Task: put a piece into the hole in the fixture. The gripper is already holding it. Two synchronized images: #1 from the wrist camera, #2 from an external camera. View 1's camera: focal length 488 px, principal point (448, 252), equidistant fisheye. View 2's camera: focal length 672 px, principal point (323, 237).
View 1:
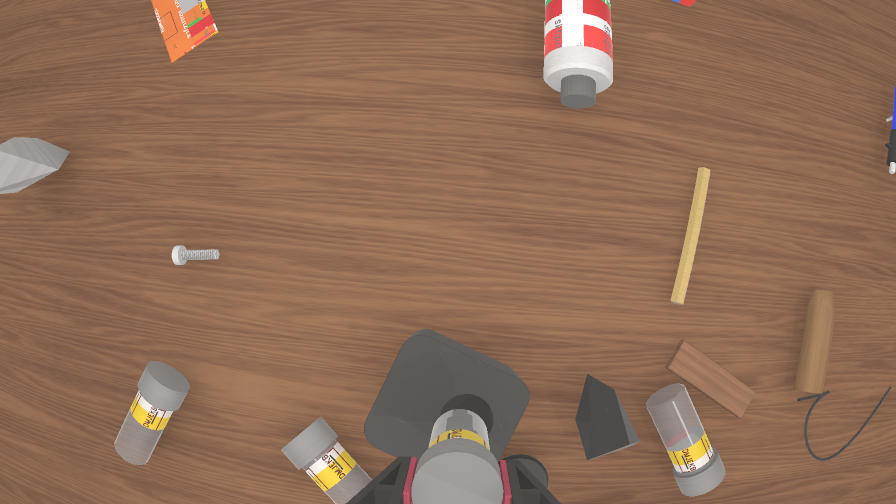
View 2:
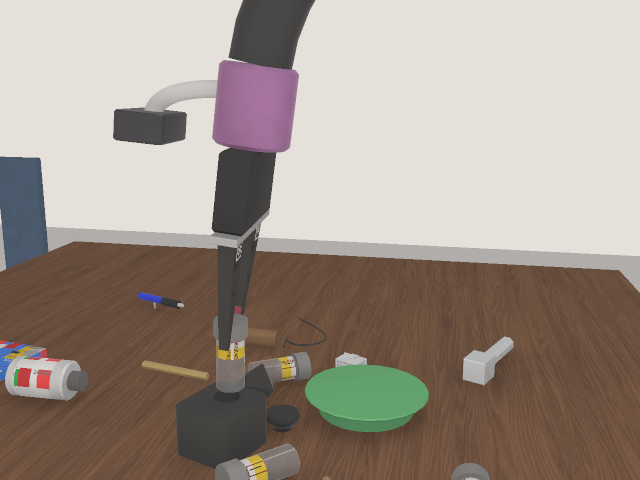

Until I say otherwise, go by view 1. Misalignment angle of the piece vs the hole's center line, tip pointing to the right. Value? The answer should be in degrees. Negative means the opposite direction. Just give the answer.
1.5
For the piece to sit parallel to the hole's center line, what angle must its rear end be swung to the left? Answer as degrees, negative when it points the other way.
-1.5
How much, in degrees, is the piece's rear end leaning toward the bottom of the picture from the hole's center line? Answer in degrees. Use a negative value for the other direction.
2.2
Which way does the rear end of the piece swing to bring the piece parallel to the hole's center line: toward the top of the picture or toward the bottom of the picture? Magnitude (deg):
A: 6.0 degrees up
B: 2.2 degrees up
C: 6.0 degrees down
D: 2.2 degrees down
B
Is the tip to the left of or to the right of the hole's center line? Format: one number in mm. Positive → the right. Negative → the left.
-3.2
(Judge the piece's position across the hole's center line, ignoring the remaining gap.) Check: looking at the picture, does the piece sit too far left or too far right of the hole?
Too far left
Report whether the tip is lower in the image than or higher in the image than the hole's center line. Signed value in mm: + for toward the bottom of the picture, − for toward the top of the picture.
4.0
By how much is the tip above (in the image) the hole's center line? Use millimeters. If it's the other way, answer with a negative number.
-4.0
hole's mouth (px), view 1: (466, 420)
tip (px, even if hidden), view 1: (459, 434)
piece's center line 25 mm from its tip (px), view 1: (458, 454)
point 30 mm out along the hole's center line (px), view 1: (468, 438)
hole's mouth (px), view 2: (227, 396)
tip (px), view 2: (230, 386)
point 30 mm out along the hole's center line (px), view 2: (226, 363)
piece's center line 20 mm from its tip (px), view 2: (230, 365)
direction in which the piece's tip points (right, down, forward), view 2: [-0.04, 0.97, 0.25]
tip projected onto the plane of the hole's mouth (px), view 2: (230, 397)
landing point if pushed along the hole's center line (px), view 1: (459, 428)
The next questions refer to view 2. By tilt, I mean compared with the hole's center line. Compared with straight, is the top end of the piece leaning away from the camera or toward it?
Toward
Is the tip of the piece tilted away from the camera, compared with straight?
Yes
